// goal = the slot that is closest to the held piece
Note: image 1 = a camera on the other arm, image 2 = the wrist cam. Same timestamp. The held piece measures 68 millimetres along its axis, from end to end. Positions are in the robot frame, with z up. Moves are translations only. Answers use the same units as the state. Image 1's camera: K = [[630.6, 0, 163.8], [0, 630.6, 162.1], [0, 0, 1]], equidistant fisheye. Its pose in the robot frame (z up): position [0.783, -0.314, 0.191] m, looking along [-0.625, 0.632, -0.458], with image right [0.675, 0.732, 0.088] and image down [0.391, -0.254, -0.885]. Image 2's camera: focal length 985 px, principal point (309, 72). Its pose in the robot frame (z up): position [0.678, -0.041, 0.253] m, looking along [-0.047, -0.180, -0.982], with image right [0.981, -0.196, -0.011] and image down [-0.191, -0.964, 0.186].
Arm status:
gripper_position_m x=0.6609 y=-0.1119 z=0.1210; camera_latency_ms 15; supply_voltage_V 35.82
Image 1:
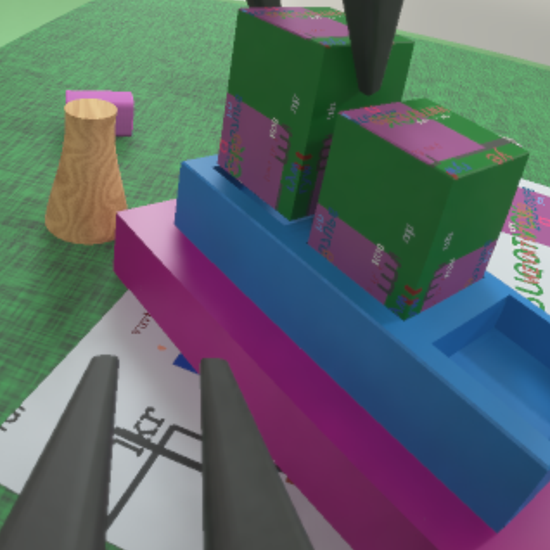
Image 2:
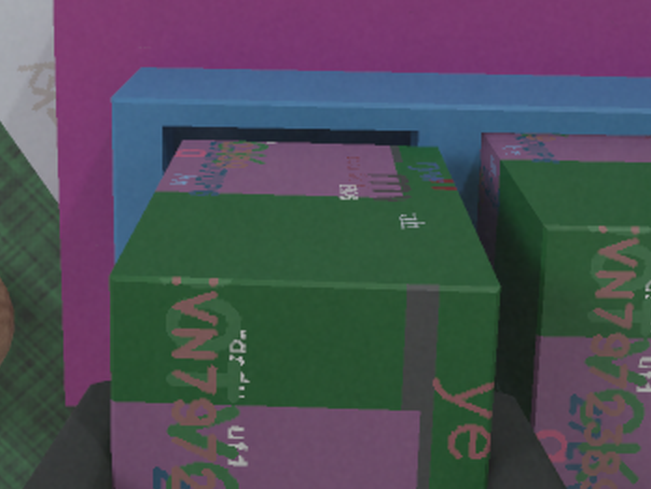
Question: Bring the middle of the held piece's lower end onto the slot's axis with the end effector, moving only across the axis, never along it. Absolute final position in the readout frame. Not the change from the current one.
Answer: x=0.6575 y=-0.1099 z=0.1210
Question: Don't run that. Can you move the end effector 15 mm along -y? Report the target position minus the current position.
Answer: x=0.0000 y=-0.0150 z=0.0000
